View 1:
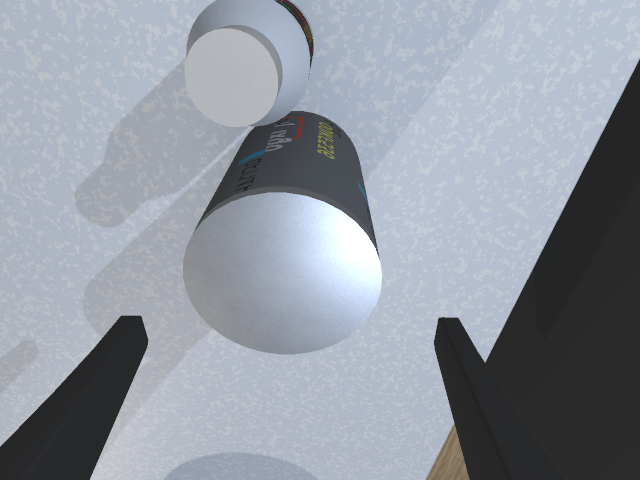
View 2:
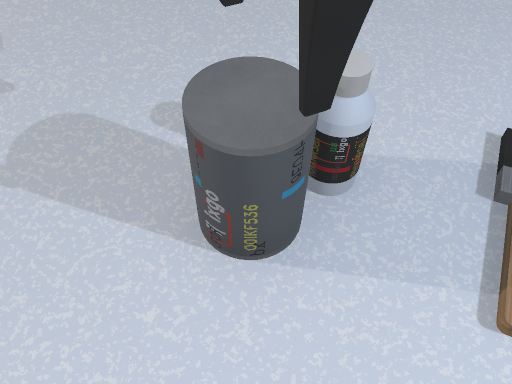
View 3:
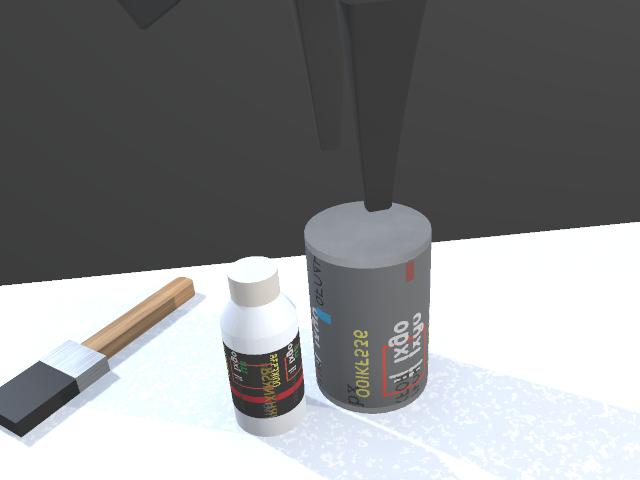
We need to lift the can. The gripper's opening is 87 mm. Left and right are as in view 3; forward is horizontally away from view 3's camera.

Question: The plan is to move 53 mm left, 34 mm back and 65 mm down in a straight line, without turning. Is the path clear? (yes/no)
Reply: yes
